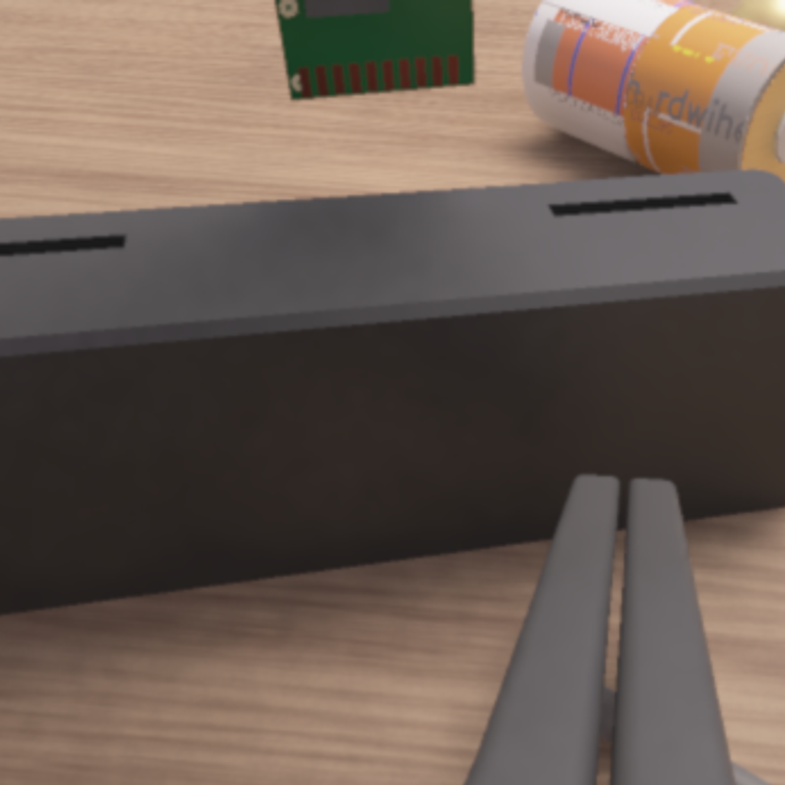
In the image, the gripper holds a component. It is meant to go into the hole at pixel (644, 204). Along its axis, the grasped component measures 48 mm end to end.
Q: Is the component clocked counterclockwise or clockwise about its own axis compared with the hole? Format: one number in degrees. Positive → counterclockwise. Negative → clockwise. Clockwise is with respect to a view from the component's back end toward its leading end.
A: +0.4

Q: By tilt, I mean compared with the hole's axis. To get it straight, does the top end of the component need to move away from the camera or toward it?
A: Away

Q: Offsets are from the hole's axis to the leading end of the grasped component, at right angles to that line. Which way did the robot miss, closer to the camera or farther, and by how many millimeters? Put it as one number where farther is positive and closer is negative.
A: +6 mm

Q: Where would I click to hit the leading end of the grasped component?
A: x=383, y=90

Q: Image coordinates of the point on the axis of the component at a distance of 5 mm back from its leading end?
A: x=379, y=49

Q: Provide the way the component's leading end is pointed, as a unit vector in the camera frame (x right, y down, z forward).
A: [-0.03, 0.65, 0.76]

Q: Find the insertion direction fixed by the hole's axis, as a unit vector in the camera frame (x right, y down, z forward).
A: [-0.04, 0.74, 0.68]

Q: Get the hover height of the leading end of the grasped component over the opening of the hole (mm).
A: 11

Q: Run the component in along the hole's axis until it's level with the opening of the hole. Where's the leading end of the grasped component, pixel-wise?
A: x=389, y=176
